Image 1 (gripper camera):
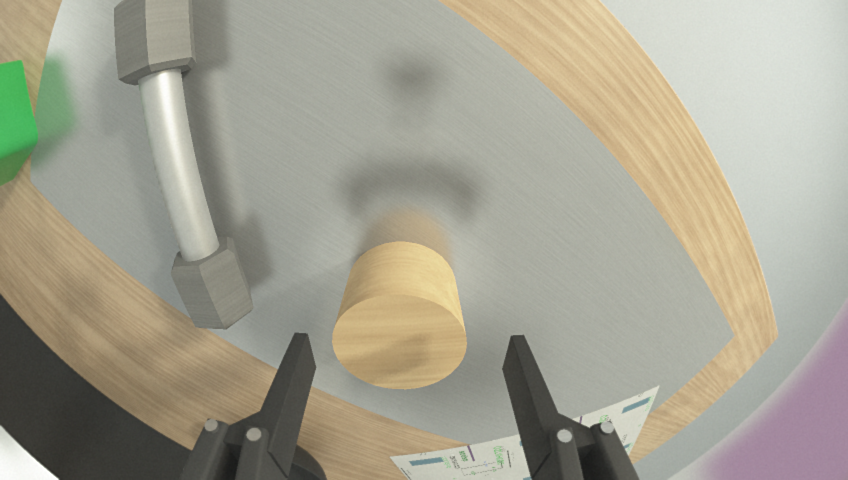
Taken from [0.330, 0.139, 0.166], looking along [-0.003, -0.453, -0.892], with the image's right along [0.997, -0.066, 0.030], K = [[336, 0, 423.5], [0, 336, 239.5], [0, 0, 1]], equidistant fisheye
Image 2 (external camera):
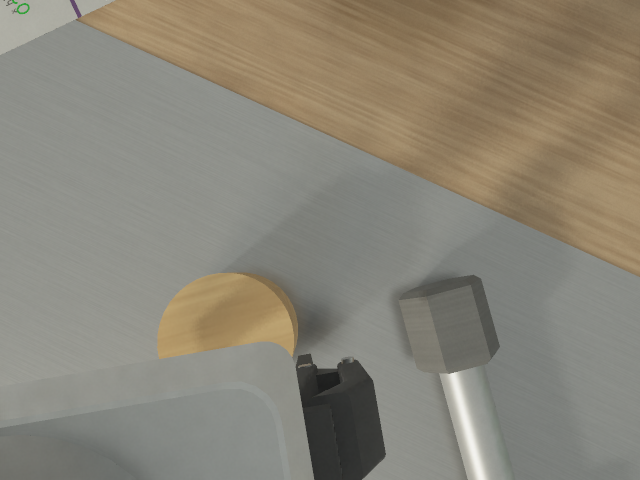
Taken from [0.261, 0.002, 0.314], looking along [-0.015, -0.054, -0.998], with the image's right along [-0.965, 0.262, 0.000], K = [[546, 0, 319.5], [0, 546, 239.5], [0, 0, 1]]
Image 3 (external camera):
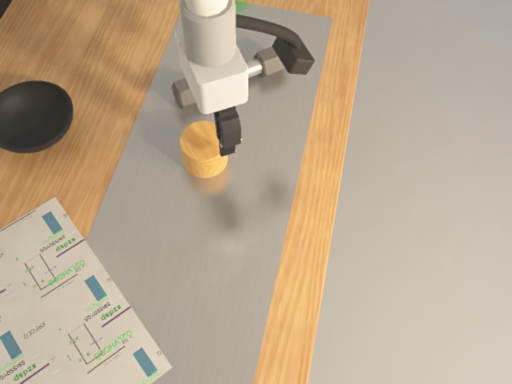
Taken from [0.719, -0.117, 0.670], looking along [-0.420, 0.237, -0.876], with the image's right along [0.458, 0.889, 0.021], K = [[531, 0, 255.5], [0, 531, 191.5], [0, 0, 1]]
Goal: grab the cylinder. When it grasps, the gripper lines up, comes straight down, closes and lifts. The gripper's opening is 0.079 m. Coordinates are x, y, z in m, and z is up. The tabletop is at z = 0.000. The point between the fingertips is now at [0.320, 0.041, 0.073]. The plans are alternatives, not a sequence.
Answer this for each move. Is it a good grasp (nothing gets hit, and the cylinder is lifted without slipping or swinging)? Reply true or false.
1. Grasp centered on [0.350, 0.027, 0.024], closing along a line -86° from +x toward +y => false
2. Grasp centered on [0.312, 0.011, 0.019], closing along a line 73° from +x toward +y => false
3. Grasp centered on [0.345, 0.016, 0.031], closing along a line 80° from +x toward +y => false
